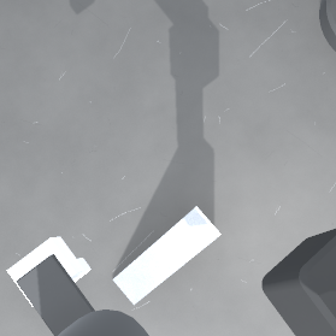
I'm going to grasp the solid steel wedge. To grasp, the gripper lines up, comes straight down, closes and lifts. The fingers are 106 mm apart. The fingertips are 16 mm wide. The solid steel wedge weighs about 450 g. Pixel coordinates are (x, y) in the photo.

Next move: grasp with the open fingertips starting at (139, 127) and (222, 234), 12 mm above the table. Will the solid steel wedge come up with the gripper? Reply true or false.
false
